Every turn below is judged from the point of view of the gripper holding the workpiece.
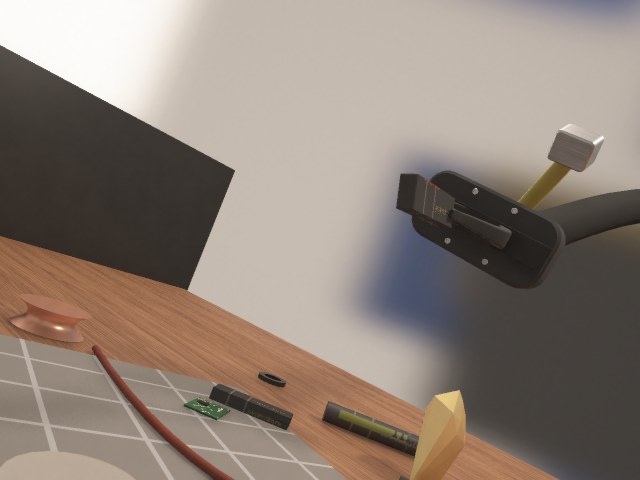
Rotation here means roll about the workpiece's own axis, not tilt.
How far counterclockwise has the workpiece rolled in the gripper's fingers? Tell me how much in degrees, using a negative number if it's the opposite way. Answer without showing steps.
-24
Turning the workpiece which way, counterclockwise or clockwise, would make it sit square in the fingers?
Counterclockwise
